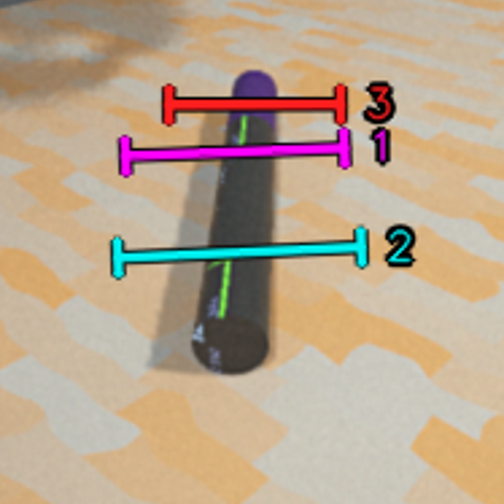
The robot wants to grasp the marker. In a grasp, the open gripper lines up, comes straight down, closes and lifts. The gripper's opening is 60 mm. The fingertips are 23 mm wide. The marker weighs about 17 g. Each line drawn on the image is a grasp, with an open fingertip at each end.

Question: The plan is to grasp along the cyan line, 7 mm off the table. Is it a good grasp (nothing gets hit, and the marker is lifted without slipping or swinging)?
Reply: Yes.
